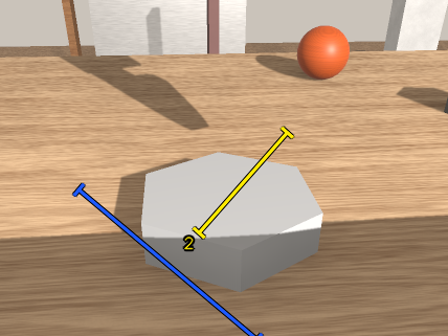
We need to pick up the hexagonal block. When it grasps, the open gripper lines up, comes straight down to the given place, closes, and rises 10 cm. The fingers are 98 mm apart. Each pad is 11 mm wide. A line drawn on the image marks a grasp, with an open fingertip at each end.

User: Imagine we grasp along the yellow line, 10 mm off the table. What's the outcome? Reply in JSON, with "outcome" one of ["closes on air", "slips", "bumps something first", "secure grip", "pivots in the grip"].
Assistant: {"outcome": "bumps something first"}
